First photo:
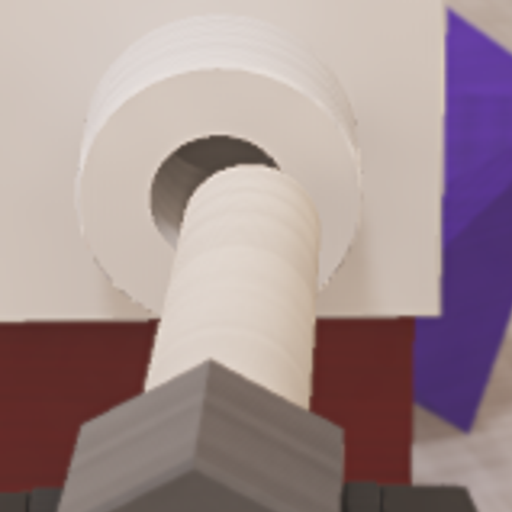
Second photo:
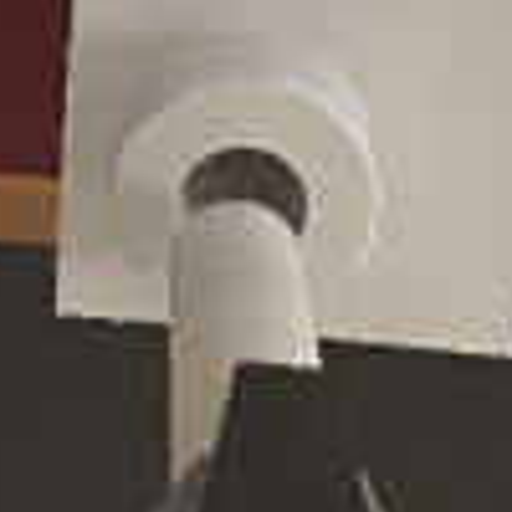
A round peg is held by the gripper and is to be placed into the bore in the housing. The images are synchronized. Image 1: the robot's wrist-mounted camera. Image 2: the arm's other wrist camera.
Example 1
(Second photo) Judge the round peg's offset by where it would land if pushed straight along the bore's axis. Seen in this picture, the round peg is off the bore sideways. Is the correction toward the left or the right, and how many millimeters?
Toward the right, 0.6 mm
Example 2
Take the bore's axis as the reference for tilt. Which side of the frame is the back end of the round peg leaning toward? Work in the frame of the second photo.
Right
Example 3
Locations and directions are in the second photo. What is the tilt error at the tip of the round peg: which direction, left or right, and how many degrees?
Left, 3°
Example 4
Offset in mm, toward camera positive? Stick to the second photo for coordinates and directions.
-2.8 mm
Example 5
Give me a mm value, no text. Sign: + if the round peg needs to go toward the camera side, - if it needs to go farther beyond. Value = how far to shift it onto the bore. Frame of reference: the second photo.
2.8
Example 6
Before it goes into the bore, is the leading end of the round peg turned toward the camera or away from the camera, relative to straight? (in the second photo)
away
